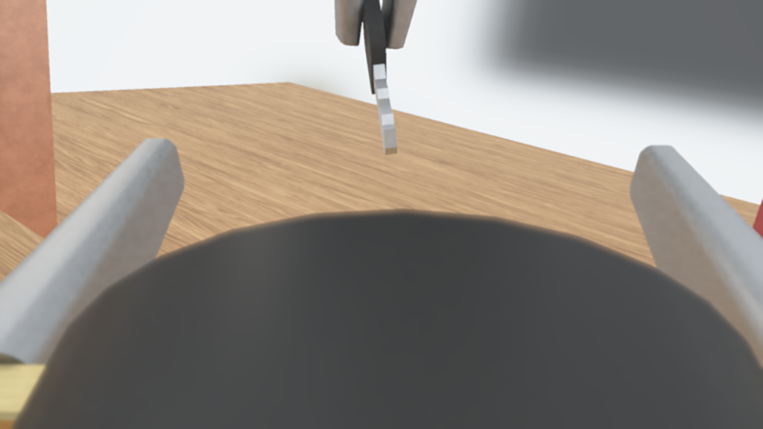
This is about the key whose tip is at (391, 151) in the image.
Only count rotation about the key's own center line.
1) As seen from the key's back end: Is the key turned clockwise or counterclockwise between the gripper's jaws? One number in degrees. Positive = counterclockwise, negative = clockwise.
-14
